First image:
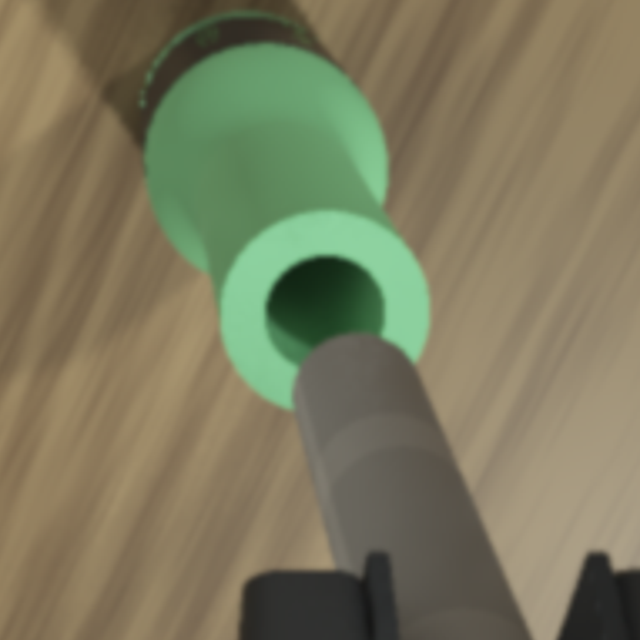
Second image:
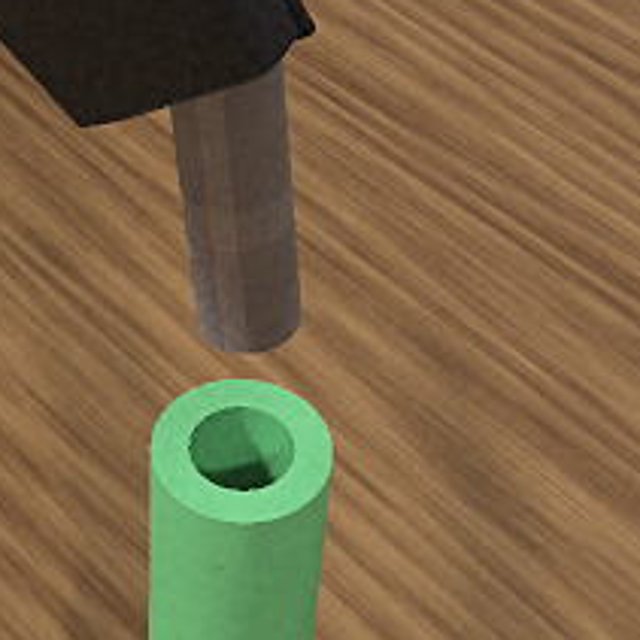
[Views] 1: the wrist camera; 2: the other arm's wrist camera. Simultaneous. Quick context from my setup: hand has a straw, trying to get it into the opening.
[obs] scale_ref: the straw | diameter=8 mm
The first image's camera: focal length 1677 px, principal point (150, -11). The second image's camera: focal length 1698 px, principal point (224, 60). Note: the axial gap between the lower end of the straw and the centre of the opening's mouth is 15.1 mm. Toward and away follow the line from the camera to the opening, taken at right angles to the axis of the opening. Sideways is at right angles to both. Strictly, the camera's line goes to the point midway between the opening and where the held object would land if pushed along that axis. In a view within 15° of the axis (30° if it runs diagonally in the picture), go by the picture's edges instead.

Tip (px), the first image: (356, 392)
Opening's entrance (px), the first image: (325, 313)
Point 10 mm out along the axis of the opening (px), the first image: (345, 363)
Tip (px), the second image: (249, 315)
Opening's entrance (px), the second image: (241, 447)
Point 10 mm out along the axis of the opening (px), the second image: (246, 363)
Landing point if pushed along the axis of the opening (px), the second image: (241, 447)
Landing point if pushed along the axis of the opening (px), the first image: (324, 314)

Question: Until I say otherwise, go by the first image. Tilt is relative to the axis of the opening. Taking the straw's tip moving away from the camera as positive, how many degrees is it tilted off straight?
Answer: -6°

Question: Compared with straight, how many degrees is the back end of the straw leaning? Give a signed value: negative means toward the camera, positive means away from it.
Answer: +6°
